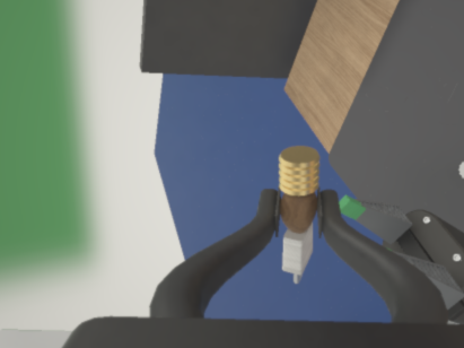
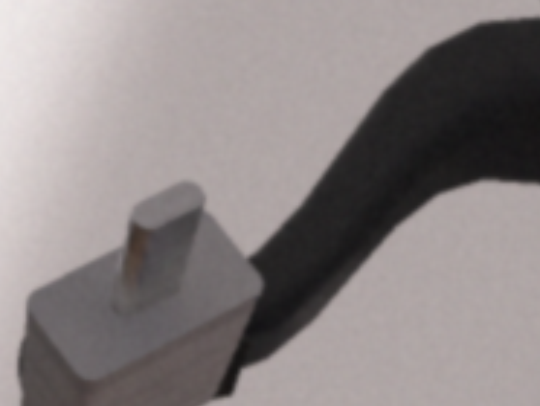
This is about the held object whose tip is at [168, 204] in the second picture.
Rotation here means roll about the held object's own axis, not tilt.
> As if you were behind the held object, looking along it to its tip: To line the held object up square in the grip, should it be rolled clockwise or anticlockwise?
anticlockwise
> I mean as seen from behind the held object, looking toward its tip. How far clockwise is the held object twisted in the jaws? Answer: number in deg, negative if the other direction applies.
18
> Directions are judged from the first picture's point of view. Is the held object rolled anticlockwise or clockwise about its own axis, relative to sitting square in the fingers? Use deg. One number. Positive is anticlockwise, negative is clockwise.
-18
